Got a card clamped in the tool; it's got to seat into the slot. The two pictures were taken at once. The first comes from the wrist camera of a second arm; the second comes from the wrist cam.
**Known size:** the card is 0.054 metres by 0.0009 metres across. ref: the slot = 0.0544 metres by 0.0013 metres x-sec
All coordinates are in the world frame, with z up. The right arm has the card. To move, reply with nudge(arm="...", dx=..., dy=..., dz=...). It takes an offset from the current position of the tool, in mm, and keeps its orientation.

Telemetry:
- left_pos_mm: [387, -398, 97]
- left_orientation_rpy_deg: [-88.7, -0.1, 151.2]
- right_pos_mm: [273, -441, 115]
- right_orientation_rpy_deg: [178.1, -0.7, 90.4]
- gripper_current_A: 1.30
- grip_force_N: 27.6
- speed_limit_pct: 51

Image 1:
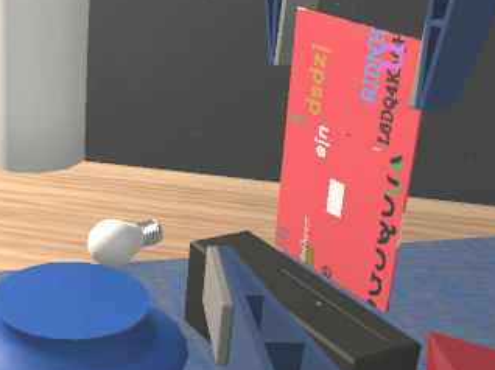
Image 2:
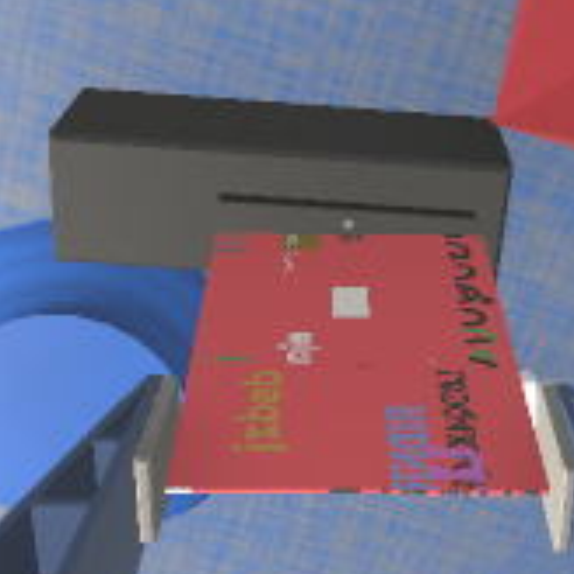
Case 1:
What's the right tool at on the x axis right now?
273
